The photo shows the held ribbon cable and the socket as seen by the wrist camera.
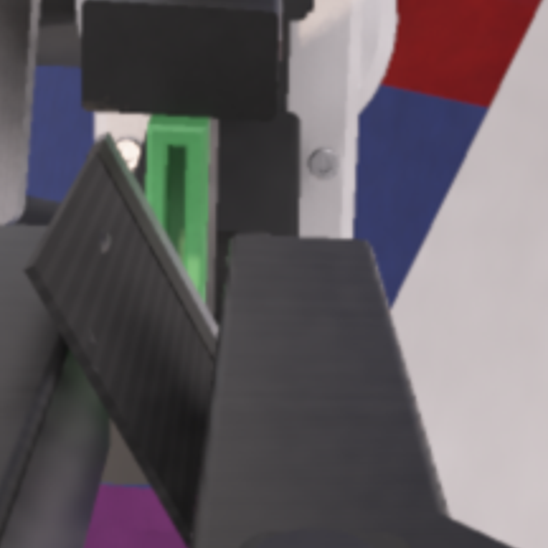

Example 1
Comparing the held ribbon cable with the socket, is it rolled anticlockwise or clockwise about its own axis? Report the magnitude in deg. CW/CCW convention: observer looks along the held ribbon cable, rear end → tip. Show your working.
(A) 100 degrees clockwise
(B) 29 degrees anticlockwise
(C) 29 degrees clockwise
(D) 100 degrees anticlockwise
Across its tip, its midline runs from (161, 250) to (172, 245)
Matched to the socket, that would run from (160, 248) to (173, 248)
So it's rolled about 29° anticlockwise
Answer: B
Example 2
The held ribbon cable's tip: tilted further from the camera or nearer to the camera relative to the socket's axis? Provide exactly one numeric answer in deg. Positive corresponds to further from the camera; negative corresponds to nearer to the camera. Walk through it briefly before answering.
If it were straight, the held ribbon cable would be seen about 16° from end-on
It's seen about 12° from end-on
Its rear end leans 16 - 12 = 4° nearer to the camera, so its tip points further from the camera
Answer: +4
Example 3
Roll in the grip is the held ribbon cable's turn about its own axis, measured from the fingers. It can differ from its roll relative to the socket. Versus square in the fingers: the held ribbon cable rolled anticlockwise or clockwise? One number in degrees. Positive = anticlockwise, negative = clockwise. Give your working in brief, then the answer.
Across its tip, its midline runs from (161, 250) to (172, 245)
Square in the fingers, that would run from (160, 248) to (173, 248)
So it's rolled about 29° anticlockwise
Answer: +29
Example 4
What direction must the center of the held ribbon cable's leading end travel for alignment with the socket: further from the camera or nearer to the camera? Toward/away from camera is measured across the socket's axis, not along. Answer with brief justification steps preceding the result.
Tip at (167, 248), socket at (174, 268)
Gap along the axis ≈ 6.7 mm
Pushed straight in, it lands at (172, 227)
Its miss has a component of 39.8 px nearer to the camera
Scale that way ≈ 11.52 px/mm
Offset = 39.8 / 11.52 = 3.5 mm
Answer: further
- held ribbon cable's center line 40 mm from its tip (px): (134, 396)
